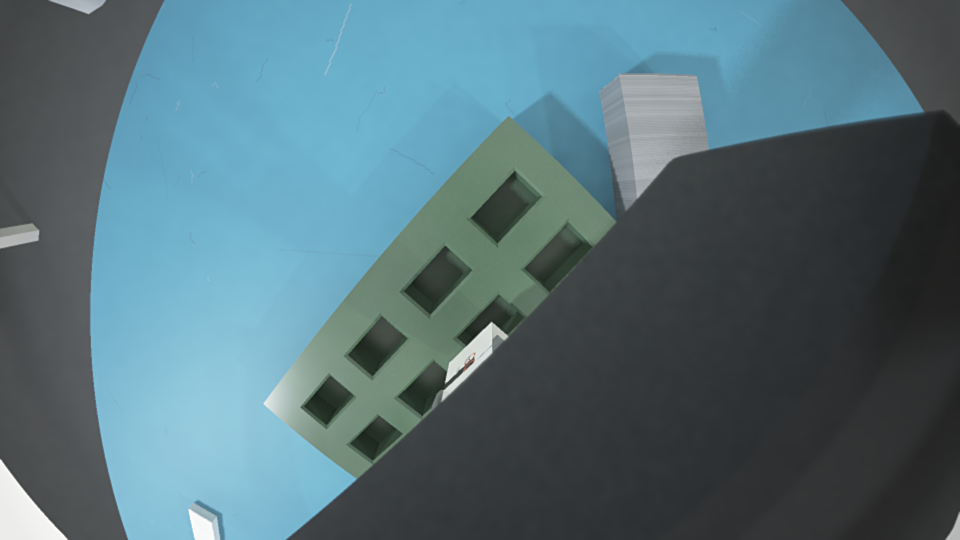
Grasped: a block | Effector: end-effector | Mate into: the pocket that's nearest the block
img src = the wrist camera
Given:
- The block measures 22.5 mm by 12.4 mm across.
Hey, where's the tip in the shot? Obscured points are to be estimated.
(482, 352)
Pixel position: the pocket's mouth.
(490, 328)
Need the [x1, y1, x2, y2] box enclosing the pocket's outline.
[456, 295, 525, 360]
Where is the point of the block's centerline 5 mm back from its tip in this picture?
(482, 359)
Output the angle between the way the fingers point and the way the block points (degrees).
5.1°
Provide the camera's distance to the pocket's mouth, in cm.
14.5 cm
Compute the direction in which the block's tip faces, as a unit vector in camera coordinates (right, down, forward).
[0.03, -0.24, 0.97]
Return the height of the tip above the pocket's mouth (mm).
8 mm
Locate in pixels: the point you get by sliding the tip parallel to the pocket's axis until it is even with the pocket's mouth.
(482, 344)
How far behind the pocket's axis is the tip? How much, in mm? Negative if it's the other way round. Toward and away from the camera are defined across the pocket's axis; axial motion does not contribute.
+6
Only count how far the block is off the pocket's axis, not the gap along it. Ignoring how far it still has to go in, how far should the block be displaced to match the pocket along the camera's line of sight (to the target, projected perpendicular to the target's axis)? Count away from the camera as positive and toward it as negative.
-6 mm
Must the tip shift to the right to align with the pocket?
Yes
